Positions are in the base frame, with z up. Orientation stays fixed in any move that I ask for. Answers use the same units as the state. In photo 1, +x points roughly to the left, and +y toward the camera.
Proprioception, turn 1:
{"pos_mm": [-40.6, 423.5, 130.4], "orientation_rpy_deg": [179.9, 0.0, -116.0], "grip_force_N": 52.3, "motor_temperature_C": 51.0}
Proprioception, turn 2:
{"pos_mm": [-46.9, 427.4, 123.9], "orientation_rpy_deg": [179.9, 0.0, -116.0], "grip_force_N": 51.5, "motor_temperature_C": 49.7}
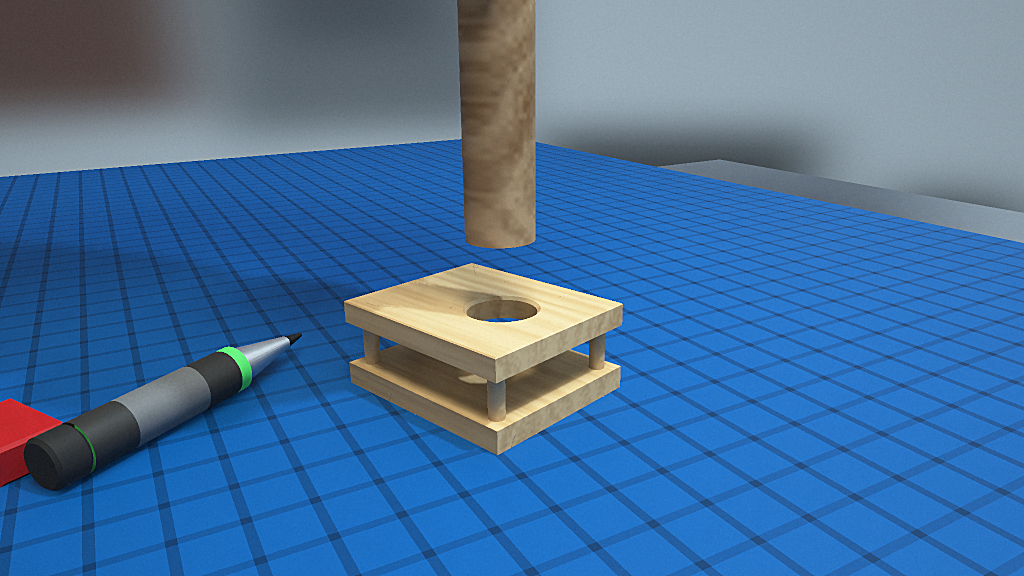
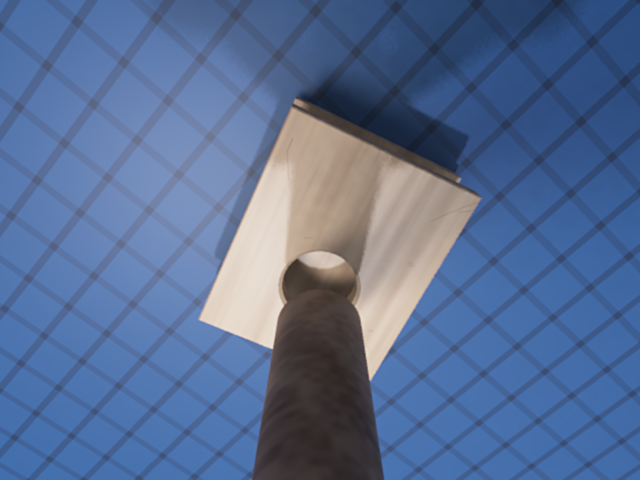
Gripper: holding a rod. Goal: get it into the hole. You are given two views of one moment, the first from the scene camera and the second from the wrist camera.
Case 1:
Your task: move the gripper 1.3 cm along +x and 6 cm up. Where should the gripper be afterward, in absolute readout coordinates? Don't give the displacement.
[-33.9, 427.4, 183.9]
